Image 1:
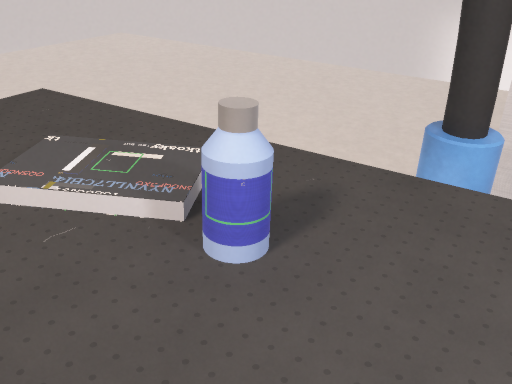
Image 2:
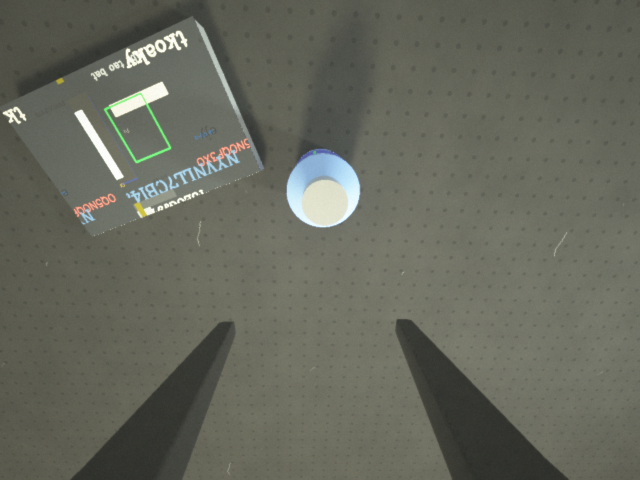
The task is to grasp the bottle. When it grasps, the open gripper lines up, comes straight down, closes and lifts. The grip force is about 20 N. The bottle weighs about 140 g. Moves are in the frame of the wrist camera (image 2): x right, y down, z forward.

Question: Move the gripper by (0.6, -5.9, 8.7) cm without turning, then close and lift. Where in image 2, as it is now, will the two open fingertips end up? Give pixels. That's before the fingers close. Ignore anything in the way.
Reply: (283, 199) and (368, 199)

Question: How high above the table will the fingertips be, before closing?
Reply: 9.2 cm

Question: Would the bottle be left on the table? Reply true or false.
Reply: false
